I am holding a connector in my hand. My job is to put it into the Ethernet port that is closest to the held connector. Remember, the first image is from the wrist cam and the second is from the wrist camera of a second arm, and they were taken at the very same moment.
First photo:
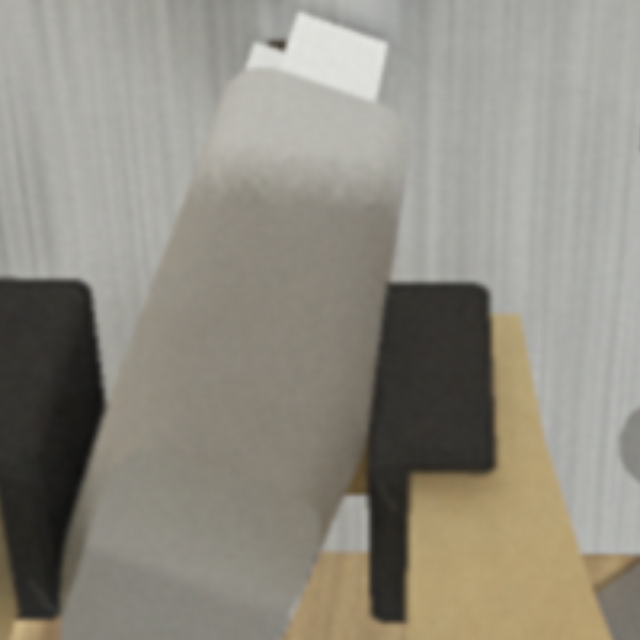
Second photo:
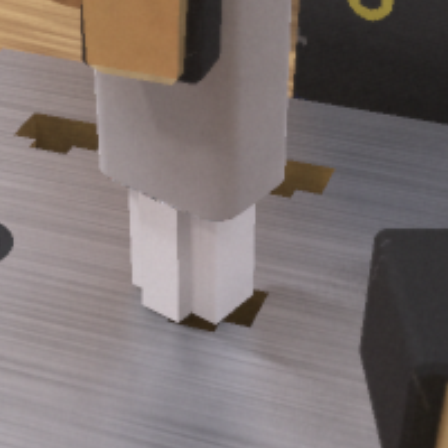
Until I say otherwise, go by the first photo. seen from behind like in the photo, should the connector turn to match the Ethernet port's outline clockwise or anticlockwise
anticlockwise
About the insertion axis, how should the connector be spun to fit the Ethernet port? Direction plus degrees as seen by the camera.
CCW 19°
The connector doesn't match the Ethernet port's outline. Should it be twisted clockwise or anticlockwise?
anticlockwise
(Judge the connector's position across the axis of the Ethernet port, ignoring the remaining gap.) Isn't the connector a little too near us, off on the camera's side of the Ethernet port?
Yes
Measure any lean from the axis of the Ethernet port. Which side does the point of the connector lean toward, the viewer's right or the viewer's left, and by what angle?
The viewer's right, 3°
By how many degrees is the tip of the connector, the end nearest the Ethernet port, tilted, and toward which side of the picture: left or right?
3° to the right
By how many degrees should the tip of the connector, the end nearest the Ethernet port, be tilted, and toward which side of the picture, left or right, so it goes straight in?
3° to the left
